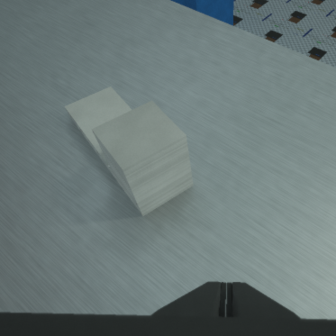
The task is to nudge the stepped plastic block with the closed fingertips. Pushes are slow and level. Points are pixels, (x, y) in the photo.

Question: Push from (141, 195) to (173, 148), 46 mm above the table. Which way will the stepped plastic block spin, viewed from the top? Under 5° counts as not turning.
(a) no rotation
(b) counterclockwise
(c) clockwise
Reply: b
